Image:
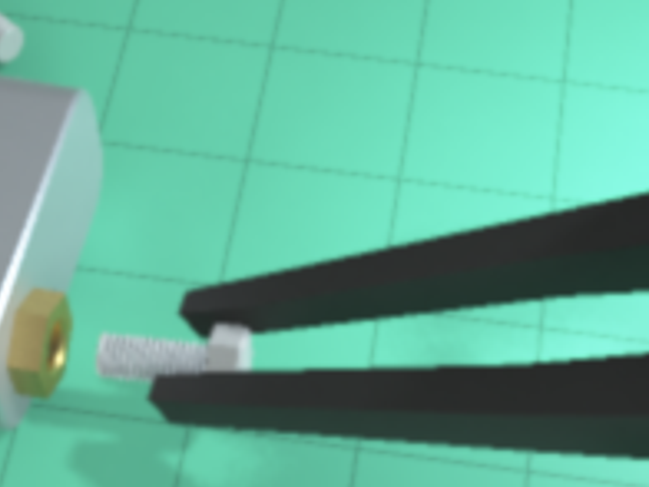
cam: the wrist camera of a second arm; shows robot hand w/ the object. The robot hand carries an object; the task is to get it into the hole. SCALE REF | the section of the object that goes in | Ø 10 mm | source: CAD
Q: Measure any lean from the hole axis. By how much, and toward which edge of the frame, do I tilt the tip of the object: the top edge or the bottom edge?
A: 4.1° toward the top edge
